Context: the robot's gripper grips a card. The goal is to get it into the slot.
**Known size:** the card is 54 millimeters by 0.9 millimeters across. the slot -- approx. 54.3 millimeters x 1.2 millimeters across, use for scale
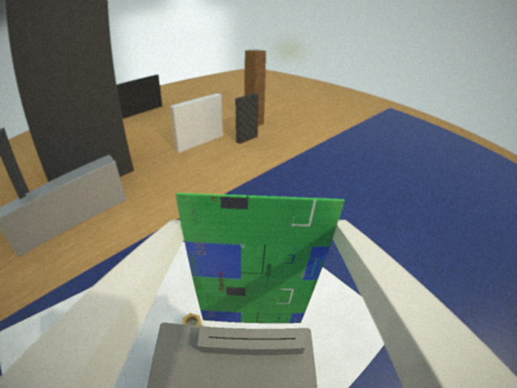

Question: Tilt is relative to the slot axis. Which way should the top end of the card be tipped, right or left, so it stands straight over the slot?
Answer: It should be tipped left.
